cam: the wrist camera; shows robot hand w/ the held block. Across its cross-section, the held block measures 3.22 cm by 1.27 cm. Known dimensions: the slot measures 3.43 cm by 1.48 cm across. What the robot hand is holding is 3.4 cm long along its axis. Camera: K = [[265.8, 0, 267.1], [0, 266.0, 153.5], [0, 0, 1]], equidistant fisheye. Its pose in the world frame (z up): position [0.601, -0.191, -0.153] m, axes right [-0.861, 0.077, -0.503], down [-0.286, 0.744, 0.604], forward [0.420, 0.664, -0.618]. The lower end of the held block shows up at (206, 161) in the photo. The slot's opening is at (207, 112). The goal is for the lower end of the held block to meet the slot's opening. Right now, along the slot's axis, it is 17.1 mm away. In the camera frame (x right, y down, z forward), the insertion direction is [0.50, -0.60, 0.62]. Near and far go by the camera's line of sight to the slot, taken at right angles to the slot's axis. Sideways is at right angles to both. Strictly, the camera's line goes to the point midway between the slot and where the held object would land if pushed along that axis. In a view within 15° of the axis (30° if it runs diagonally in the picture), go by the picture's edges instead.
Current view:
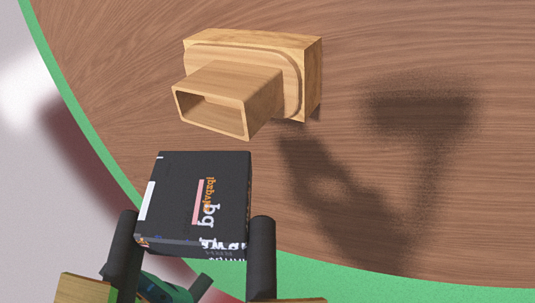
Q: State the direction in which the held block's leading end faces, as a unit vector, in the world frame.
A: [0.49, -0.11, -0.86]
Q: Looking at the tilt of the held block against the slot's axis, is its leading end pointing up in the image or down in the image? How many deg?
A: 25° up
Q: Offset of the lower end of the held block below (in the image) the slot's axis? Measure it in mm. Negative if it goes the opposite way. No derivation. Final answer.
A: +13.3
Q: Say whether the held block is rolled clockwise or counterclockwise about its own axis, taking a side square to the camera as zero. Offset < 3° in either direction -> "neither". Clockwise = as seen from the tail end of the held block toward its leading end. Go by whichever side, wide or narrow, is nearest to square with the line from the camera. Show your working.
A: Across its leading end, its midline runs from (165, 161) to (249, 161)
Square to the camera, that would run from (164, 152) to (248, 169)
So it's rolled about 17° counterclockwise
Final answer: counterclockwise
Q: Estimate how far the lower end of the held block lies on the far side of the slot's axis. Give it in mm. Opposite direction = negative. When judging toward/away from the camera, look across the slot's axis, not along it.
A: -3.8
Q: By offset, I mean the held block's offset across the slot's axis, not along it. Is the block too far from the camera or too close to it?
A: Too close to the camera, by 3.8 mm.
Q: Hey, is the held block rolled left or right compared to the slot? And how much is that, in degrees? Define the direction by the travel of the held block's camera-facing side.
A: 6° right
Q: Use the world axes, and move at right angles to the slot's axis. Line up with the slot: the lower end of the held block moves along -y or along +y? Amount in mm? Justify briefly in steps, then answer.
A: Move down in the image ≈ -13.3 mm, along [-0.68, 0.74, 0.00]
Move farther from the camera ≈ 3.8 mm, along [0.74, 0.68, 0.00]
y: -13.3 × 0.74 + 3.8 × 0.68 = -7.3 mm
Final answer: 7.3 mm -y
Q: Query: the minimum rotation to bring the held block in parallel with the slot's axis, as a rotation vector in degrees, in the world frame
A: [7, 30, 0]
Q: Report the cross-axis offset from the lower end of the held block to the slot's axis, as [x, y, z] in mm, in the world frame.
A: [11.9, -7.2, 0.0]
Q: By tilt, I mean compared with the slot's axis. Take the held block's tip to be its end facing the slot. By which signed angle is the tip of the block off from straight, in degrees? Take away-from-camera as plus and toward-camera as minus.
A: +18°
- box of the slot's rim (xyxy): [174, 89, 245, 137]
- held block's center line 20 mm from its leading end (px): (197, 211)
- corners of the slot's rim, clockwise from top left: (174, 89), (239, 104), (245, 137), (182, 118)
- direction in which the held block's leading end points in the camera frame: [0.00, -0.75, 0.67]
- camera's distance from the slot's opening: 10.6 cm
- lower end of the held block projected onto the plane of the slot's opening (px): (234, 133)
